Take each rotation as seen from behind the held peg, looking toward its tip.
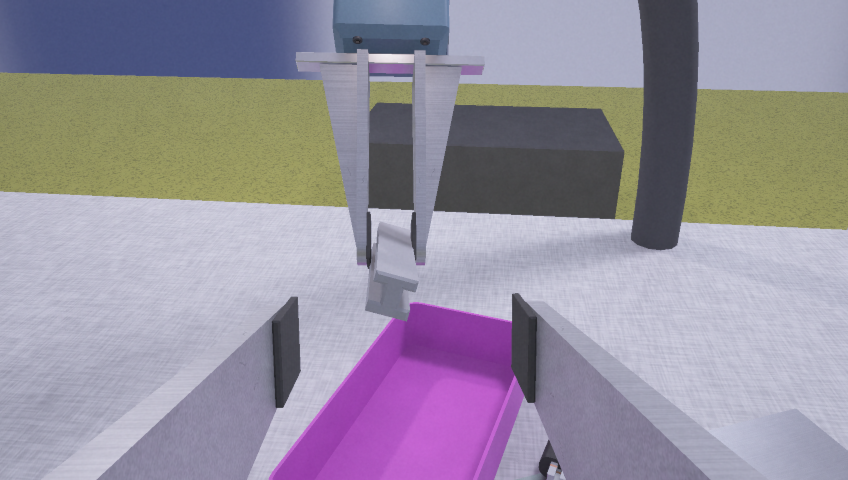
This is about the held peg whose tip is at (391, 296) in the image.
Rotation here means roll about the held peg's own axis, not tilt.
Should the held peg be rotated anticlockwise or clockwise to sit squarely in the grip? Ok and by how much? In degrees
16 degrees clockwise
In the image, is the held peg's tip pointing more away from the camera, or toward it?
Toward
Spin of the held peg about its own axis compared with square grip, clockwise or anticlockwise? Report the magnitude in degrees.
16 degrees anticlockwise
